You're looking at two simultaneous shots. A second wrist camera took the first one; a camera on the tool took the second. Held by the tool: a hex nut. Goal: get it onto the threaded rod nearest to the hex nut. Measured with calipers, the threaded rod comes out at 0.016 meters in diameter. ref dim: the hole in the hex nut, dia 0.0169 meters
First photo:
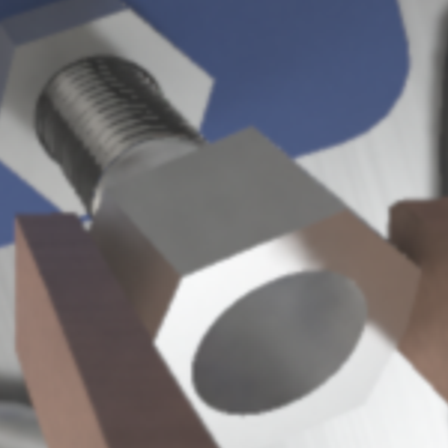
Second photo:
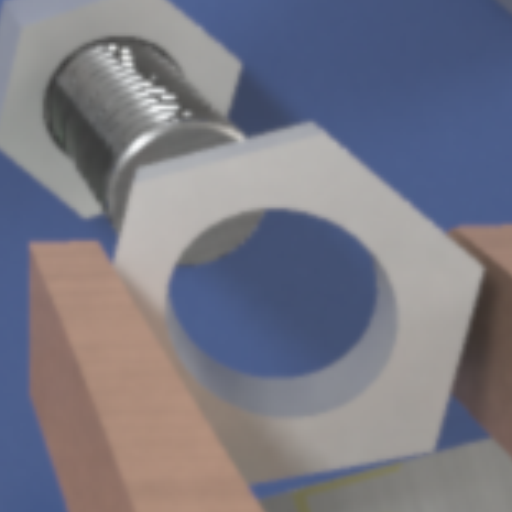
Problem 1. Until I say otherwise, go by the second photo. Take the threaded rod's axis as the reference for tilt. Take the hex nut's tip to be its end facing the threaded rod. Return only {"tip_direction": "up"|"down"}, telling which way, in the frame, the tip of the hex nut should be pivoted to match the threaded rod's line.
{"tip_direction": "up"}
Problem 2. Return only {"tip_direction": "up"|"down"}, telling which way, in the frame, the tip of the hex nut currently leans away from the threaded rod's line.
{"tip_direction": "down"}
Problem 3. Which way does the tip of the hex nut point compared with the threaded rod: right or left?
Right
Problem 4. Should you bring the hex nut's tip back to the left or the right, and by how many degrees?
The left, 17°
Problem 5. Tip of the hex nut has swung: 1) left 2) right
2
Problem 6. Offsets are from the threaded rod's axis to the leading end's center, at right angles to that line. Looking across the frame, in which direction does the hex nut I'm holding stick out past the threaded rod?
To the right.
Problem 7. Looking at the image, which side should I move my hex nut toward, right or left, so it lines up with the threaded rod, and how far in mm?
Left, 2.4 mm
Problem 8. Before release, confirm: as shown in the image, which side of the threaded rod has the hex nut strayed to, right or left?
Right
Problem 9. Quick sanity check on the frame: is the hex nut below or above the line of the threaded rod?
Below
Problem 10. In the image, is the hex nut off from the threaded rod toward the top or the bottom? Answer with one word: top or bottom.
bottom
